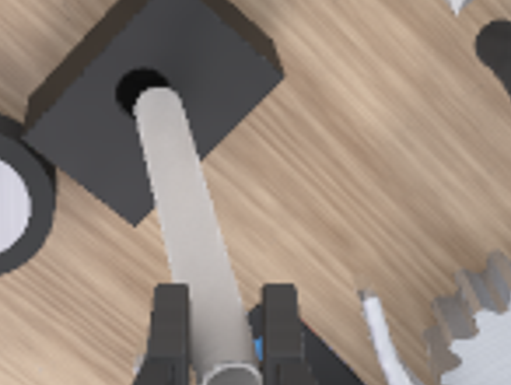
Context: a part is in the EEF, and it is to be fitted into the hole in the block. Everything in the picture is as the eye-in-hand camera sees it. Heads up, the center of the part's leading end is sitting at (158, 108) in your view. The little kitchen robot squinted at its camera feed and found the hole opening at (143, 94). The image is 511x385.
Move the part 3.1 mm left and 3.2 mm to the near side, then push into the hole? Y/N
No. Tilt the part's back end 5 degrees left and 5 degrees to the near side, pivoting on its tip. Then make that move, and push it straight in.
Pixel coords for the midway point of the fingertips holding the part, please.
(225, 336)
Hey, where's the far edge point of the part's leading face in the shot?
(159, 129)
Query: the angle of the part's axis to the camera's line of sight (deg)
27 degrees
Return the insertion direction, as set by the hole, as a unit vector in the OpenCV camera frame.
[-0.08, -0.44, 0.89]
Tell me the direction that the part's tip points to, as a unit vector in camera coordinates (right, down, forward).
[-0.16, -0.51, 0.84]
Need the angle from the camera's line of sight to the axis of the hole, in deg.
21 degrees
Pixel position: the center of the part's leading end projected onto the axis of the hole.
(143, 95)
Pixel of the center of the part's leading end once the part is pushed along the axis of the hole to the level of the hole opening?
(158, 107)
